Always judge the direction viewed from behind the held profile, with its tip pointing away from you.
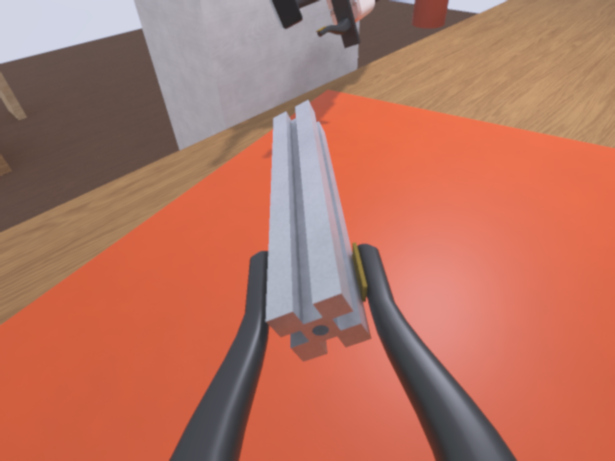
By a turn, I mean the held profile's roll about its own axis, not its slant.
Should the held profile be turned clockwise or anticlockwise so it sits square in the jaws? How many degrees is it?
24° clockwise
